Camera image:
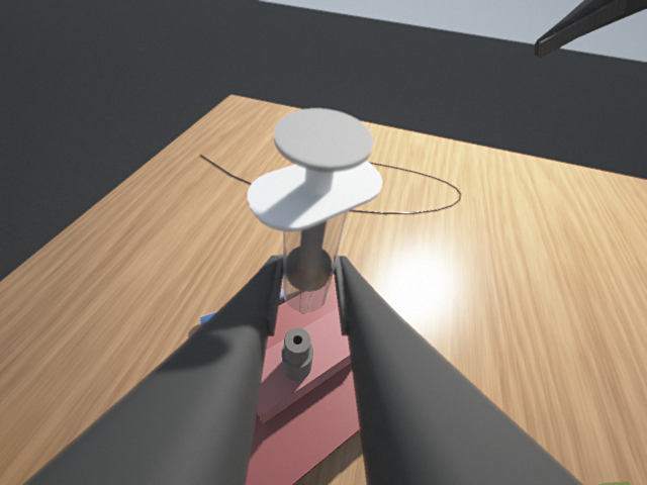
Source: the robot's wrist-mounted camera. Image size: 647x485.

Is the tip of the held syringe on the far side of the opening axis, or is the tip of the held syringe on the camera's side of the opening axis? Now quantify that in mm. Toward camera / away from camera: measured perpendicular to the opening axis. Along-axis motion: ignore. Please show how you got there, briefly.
Tip at x=303, y=310, opening at x=297, y=339
Gap along the axis ≈ 28.1 mm
Pushed straight in, it lands at x=302, y=335
Its miss has a component of 4.0 px away from the camera
Scale that way ≈ 1.8 px/mm
Offset = 4.0 / 1.8 = 2.2 mm
=> Far side, 2.2 mm
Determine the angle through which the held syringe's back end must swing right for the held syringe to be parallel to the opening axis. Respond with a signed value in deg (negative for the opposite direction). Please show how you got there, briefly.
Tip at x=303, y=310
50 mm back along its center line: x=311, y=246
If it were straight, that would be at x=306, y=239
The difference has a component of 4.4 px right
At about 2.95 px/mm, that's 4.4 / 2.95 = 1.5 mm
Its back end leans asin(1.5 / 50) = 2° that way, so its tip points left
=> -2
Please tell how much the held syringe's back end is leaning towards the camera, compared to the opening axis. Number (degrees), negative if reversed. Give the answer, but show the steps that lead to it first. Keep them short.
If it were straight, the held syringe would be seen about 28° from end-on
It's seen about 25° from end-on
Its back end leans 28 - 25 = 3° towards the camera, so its tip points away from the camera
=> 3
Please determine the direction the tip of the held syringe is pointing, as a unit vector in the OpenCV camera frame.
[-0.10, 0.61, 0.78]
